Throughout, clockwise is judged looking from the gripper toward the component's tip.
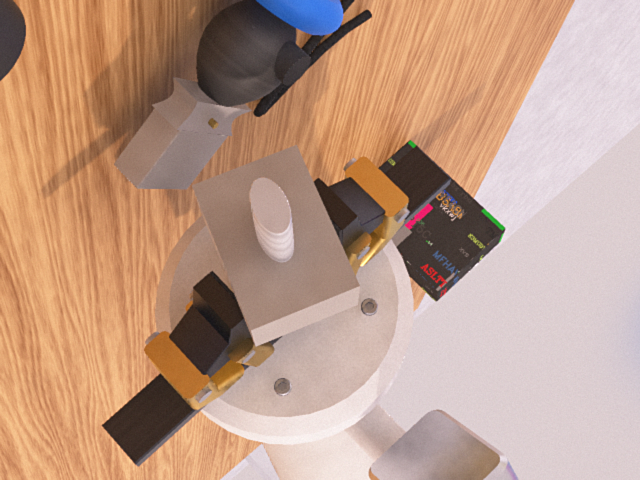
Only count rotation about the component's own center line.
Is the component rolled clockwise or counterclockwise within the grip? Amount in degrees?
Counterclockwise, 20°
